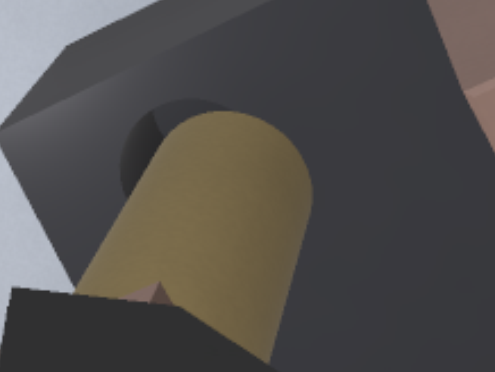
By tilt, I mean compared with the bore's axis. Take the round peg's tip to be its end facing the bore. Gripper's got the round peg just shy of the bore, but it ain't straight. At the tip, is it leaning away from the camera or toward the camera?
Toward
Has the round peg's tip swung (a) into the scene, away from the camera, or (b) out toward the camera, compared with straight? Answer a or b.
b
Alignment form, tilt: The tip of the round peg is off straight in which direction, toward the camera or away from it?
The tip is off straight by 6° toward the camera.
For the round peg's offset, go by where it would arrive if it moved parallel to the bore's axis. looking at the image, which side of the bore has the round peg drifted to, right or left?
right
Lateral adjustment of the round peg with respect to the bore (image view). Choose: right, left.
Left
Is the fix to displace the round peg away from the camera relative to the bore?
Yes
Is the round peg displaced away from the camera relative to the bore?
No
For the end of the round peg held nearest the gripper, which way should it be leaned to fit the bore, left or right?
right
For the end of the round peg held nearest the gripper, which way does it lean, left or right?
left
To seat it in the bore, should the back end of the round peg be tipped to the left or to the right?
right
